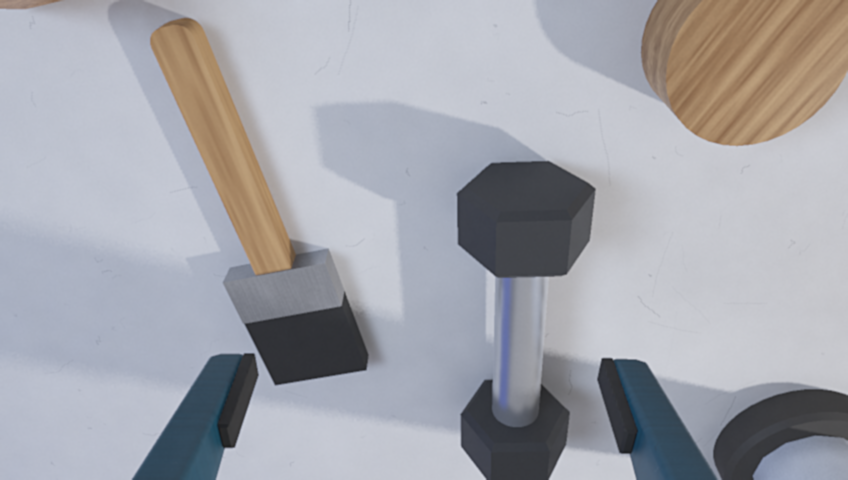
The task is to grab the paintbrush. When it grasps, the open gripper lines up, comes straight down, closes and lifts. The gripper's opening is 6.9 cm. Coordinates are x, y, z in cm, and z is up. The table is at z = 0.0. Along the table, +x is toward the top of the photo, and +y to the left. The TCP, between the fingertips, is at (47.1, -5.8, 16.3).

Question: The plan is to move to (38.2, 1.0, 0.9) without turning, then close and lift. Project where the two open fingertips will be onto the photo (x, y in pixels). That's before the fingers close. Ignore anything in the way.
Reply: (219, 276) and (361, 278)

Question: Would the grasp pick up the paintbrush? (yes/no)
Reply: yes
